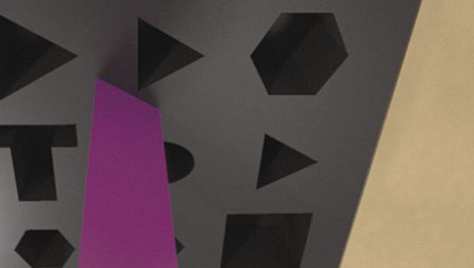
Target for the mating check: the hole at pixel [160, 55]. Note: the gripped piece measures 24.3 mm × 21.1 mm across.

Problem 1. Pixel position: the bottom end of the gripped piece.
(118, 110)
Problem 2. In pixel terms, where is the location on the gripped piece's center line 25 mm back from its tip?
(117, 149)
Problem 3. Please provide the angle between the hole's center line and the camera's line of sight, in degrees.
23
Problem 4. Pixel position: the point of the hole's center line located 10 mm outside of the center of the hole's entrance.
(162, 68)
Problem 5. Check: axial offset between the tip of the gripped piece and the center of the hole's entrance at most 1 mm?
Yes
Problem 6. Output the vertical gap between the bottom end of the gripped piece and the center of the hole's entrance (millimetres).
0
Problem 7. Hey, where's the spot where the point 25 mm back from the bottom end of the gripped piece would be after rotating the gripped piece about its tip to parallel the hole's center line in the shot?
(117, 149)
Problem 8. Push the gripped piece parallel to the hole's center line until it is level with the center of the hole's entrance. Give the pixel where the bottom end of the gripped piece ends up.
(118, 109)
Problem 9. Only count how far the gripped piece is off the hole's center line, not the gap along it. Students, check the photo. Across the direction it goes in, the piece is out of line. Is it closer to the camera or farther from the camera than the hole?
Farther
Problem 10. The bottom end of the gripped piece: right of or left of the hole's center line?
Left
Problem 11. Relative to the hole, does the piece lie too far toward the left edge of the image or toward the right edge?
It lies too far toward the left edge.
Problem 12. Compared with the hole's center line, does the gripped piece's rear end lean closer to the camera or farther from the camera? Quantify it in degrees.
0°
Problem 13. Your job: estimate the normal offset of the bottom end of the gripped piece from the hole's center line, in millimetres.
24
